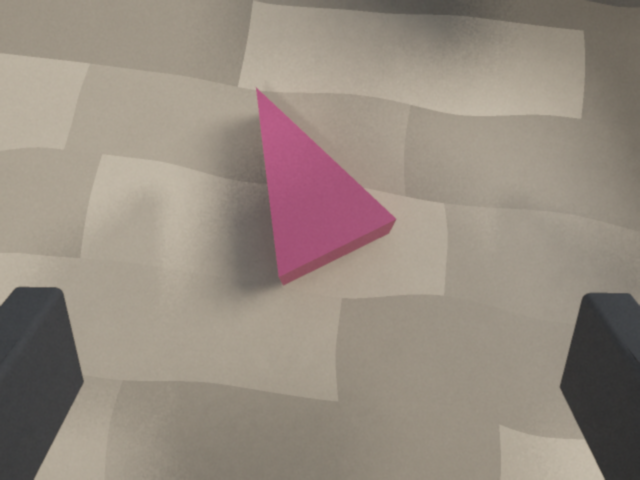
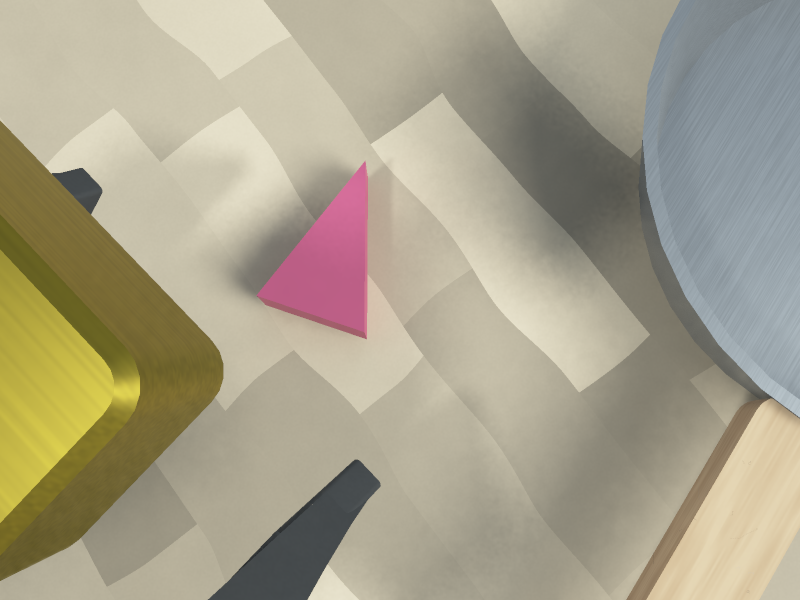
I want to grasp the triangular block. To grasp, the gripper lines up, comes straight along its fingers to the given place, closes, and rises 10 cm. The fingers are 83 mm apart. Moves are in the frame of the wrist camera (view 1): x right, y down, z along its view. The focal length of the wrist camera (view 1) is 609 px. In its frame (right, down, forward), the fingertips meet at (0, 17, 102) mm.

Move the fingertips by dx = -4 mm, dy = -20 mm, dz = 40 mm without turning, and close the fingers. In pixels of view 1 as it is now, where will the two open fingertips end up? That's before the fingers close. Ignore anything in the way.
(126, 225) and (482, 228)

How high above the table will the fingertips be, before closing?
19 mm

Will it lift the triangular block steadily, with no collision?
No.
